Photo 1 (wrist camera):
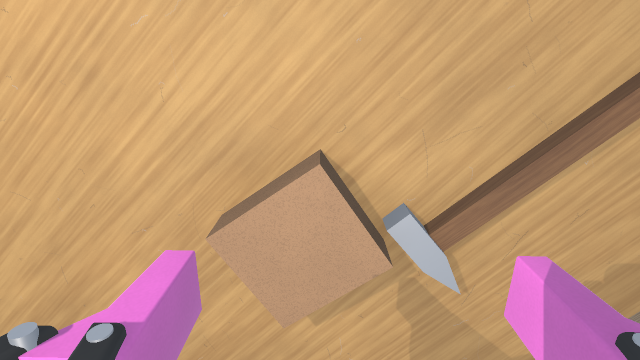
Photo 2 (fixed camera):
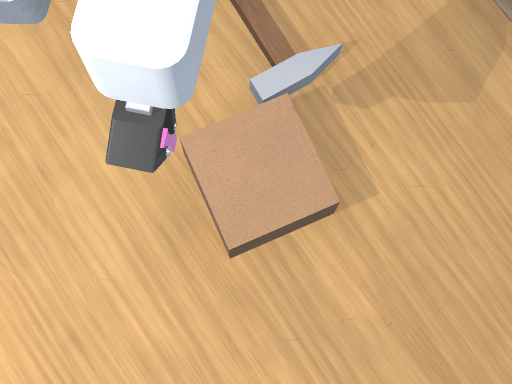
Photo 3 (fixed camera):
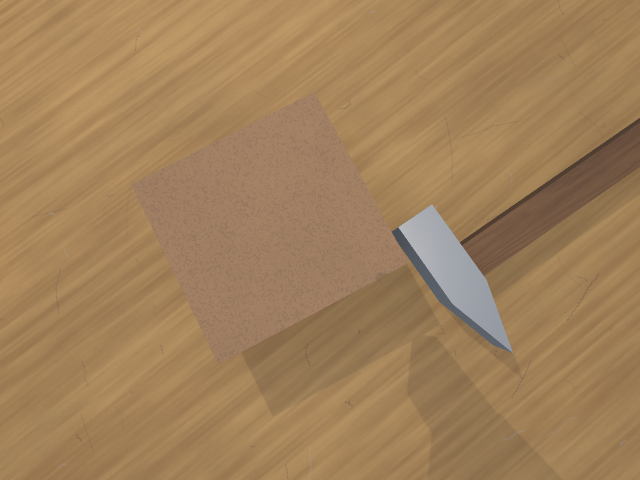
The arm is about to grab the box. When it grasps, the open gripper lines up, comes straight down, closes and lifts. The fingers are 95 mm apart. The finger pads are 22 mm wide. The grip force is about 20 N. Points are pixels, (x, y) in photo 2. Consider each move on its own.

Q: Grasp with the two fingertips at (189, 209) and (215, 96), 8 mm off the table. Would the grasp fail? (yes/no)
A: yes

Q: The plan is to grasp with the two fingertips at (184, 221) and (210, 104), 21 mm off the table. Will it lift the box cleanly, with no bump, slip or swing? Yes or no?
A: No

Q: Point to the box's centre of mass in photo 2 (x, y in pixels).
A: (258, 176)
